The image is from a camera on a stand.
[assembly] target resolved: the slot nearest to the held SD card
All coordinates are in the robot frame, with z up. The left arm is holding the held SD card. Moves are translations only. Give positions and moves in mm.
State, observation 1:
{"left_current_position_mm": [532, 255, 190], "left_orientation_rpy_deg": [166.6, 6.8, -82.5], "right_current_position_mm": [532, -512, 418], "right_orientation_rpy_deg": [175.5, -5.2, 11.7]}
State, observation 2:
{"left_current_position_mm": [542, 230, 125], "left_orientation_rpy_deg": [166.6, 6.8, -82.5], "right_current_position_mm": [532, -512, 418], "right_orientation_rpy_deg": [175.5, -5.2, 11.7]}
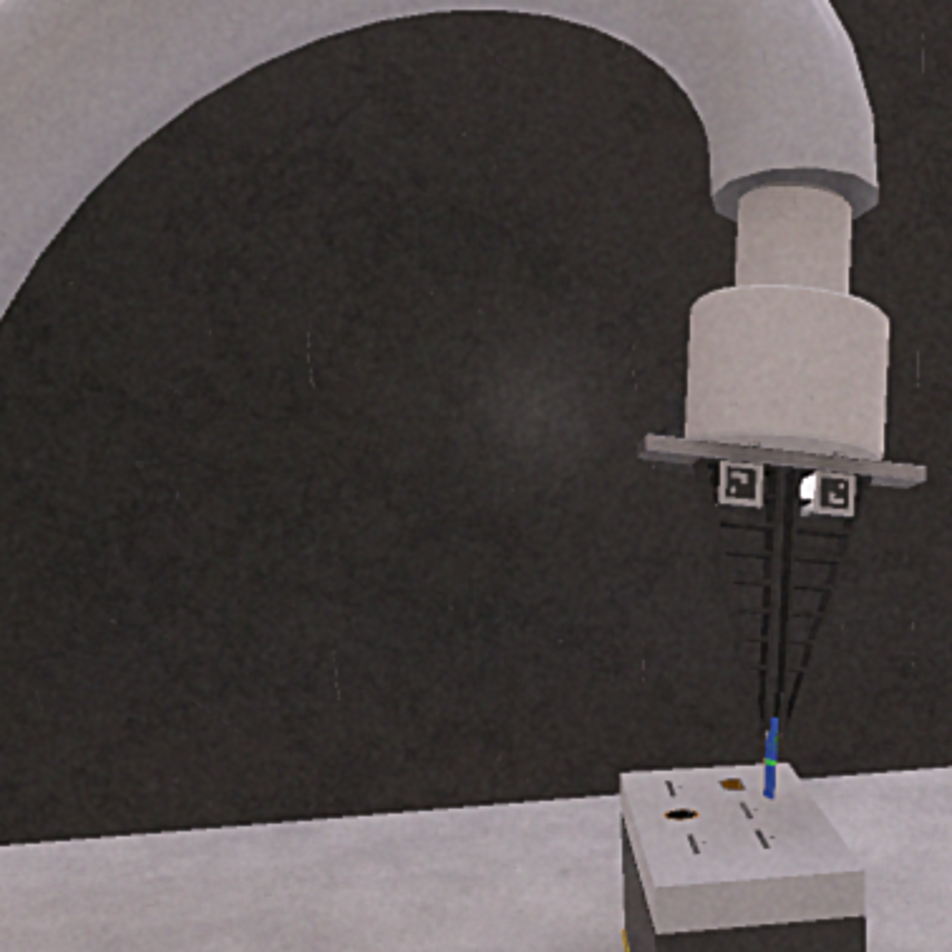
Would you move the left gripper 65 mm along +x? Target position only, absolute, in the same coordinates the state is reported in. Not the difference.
[607, 230, 125]
